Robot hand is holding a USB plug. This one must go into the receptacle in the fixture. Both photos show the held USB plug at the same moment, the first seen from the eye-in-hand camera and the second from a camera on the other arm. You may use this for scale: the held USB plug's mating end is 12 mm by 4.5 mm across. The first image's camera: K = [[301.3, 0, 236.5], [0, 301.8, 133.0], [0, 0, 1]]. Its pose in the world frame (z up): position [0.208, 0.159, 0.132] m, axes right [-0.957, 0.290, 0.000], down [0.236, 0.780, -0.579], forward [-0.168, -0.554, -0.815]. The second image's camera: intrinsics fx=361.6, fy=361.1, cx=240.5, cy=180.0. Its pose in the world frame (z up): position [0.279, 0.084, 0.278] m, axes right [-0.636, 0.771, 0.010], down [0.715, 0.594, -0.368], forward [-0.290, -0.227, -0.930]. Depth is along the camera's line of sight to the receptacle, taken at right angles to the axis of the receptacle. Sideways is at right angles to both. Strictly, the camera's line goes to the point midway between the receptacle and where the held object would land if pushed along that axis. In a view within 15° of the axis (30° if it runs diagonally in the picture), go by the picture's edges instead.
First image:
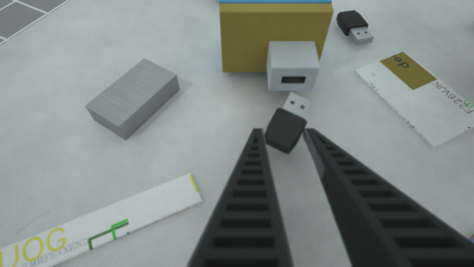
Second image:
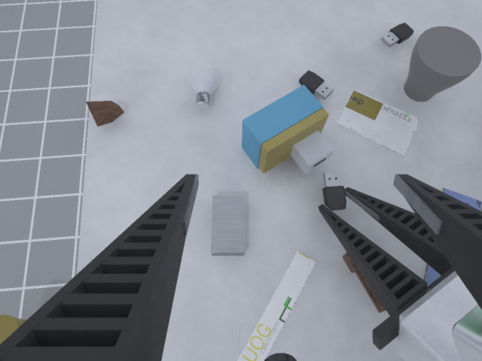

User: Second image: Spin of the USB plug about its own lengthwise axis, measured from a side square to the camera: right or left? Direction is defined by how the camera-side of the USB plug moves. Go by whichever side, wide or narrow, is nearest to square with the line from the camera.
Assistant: right
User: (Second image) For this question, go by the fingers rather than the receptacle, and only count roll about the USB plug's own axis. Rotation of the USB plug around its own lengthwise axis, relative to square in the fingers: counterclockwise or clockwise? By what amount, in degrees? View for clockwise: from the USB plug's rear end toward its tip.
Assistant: 2° clockwise
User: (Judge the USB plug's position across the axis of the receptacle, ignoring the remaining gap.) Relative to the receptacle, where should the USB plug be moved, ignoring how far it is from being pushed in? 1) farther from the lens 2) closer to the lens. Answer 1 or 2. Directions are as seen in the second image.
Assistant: 2
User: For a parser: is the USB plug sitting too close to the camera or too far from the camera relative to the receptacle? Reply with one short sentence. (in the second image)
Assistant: It is too far from the camera.
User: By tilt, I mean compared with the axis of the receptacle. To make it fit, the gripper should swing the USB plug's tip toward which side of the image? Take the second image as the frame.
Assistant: Left
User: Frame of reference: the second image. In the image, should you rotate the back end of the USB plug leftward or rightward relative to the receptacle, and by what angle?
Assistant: Rightward, 29°
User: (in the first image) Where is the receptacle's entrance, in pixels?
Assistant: (293, 79)
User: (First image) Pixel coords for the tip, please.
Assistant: (300, 98)
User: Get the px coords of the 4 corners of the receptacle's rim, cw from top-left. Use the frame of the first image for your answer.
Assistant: (282, 76), (306, 76), (304, 83), (281, 83)
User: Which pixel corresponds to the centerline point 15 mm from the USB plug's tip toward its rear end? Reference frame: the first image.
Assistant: (289, 121)
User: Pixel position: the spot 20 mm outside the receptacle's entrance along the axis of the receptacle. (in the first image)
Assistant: (297, 109)
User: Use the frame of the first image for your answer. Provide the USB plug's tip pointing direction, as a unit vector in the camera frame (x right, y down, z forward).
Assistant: [0.47, -0.80, 0.38]
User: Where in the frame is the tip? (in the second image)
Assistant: (330, 172)
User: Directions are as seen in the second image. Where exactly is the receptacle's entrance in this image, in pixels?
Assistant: (319, 162)
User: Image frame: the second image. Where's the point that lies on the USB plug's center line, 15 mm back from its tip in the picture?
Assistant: (333, 190)
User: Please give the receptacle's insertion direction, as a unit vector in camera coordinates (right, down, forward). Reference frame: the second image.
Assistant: [-0.55, -0.78, 0.30]
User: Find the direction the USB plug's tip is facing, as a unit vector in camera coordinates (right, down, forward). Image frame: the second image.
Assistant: [-0.09, -0.97, 0.23]
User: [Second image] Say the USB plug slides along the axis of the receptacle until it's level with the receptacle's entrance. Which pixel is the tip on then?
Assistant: (322, 161)
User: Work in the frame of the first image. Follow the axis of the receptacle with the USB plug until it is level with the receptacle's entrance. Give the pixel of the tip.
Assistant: (298, 83)
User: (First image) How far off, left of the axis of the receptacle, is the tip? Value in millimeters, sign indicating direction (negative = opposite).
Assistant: -2
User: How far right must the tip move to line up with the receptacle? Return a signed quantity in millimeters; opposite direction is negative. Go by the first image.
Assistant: -2
